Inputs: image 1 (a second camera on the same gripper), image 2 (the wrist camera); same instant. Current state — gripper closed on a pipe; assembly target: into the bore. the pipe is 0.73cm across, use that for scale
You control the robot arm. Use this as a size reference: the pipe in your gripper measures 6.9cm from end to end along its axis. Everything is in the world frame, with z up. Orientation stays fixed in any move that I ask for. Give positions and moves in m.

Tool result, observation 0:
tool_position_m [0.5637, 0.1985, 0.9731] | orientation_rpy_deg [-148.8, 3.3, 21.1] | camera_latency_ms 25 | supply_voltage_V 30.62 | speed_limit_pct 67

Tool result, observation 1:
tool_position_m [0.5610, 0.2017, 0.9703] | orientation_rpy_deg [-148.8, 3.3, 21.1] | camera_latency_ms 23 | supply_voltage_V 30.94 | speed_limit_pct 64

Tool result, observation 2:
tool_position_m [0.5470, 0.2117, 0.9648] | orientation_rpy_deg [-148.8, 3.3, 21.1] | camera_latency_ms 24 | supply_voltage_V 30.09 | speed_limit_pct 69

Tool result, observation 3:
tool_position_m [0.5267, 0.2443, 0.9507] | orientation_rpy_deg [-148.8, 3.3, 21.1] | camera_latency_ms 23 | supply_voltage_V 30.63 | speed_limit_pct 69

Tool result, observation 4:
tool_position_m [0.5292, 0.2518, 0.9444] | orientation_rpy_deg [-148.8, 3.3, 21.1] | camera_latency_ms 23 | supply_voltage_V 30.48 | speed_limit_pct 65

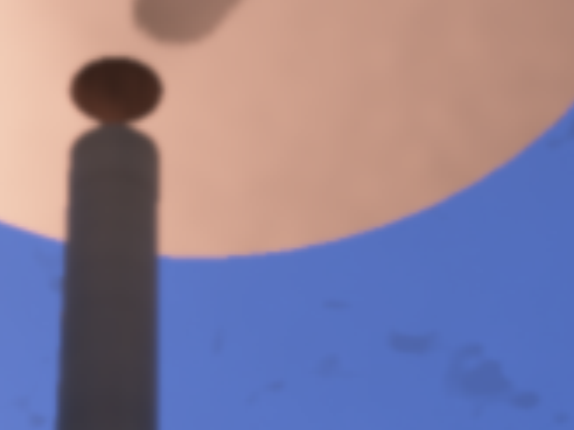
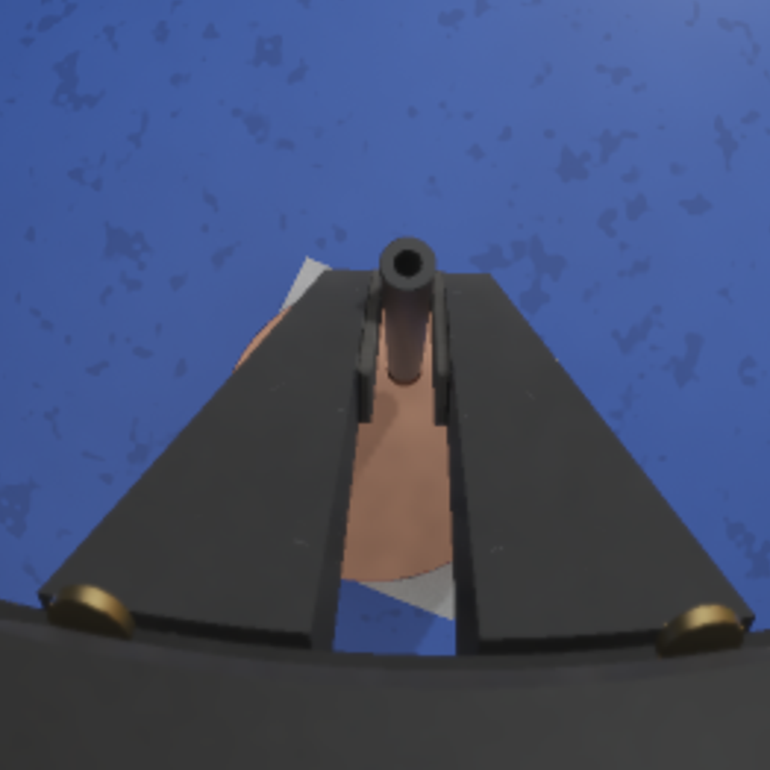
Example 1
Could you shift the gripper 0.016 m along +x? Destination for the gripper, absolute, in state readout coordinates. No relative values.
[0.5452, 0.2518, 0.9444]
